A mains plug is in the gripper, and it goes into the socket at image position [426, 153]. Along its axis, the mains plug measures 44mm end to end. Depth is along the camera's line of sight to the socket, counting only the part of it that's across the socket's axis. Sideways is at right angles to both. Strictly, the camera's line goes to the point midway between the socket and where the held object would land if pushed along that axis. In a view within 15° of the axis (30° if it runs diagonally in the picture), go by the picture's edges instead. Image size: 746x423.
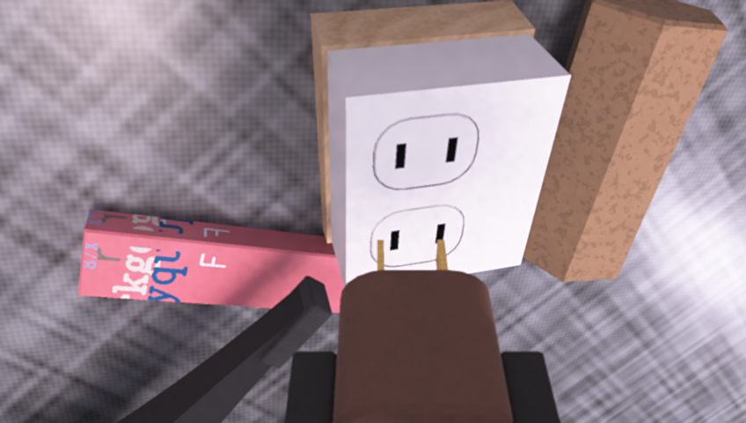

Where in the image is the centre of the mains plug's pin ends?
(410, 248)
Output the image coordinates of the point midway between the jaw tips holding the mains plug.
(417, 363)
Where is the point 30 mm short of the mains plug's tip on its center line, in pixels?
(417, 372)
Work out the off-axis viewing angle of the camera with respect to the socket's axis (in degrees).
40°
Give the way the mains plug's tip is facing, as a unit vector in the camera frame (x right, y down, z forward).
[0.00, -0.65, 0.76]
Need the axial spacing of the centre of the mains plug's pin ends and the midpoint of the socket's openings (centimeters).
2.28 cm
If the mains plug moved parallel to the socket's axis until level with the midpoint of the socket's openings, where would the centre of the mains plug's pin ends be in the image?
(383, 183)
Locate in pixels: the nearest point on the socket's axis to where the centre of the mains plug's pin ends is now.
(459, 215)
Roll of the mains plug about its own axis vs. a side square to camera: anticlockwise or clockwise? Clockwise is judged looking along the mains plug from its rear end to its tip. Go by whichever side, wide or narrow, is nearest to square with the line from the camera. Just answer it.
clockwise
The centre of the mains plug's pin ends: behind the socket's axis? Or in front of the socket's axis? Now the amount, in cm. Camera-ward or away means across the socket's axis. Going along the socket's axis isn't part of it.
behind, 0.29 cm
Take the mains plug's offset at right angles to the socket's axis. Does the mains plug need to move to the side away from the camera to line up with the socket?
No
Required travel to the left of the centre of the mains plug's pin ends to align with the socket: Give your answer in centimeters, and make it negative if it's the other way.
-1.24
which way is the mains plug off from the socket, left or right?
left
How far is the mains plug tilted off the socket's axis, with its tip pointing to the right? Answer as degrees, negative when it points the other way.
+13
